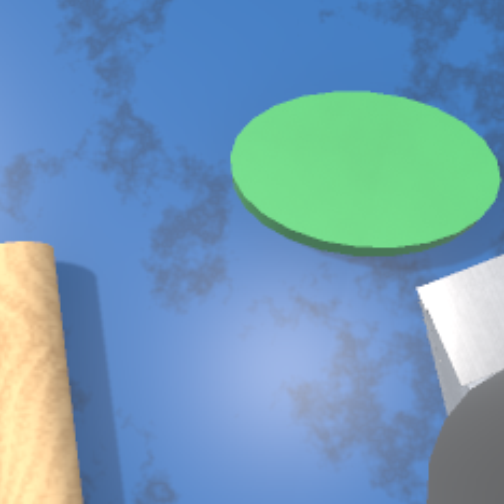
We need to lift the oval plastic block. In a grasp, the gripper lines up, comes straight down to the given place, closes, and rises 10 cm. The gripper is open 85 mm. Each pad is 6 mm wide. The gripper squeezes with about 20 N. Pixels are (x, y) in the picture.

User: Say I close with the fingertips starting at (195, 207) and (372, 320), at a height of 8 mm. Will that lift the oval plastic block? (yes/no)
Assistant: no
